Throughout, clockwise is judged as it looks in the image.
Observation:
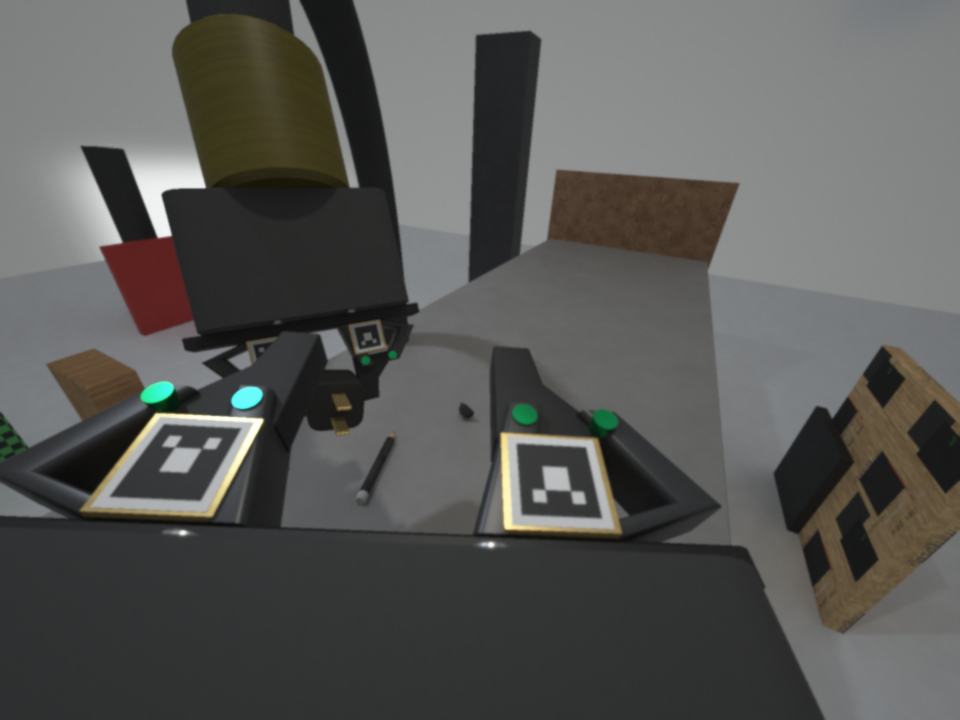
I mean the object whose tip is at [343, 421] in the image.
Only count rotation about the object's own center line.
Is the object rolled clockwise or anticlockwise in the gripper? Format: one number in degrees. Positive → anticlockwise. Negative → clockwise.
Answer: -13
